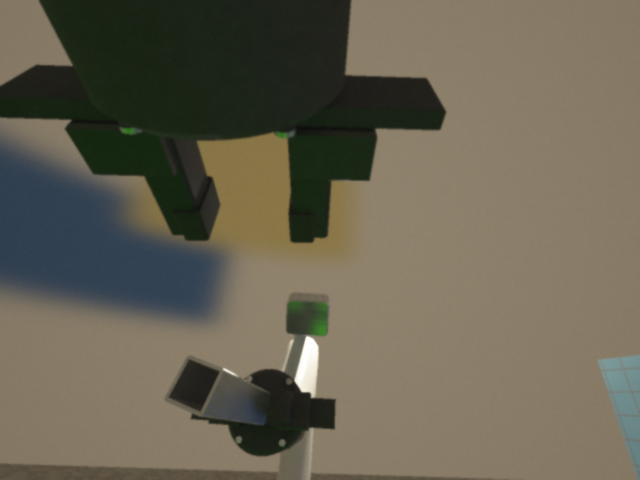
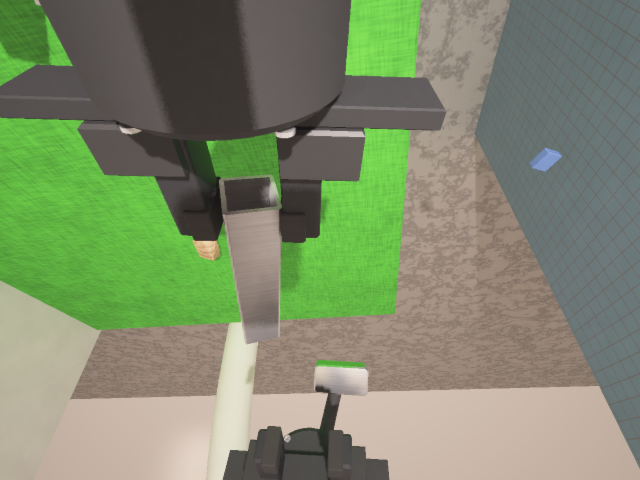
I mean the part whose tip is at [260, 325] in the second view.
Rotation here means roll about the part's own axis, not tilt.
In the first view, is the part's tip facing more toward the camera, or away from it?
Toward

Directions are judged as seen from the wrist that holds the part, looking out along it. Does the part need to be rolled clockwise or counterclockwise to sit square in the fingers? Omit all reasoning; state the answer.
Clockwise

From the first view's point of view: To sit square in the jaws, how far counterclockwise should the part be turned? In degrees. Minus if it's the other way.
16

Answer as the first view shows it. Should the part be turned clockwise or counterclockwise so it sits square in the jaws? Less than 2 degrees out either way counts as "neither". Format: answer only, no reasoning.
Counterclockwise
